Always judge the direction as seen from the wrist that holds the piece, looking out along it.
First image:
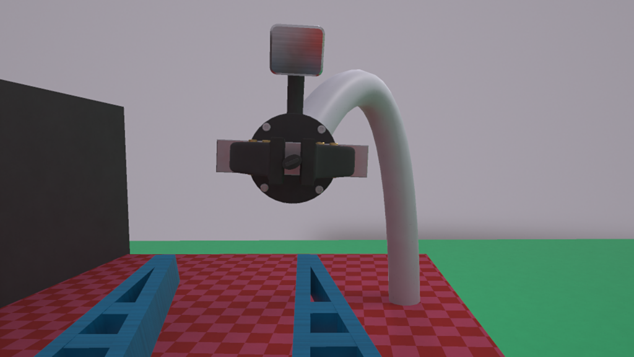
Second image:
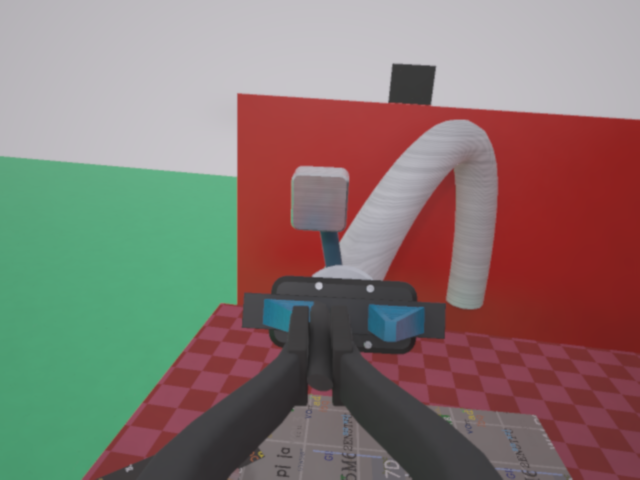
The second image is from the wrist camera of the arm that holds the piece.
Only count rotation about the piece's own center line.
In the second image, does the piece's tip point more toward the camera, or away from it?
away
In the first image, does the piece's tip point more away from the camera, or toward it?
toward
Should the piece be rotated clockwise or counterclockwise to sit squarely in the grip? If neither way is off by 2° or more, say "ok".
counterclockwise
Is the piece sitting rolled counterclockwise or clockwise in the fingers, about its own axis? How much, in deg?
clockwise, 25°
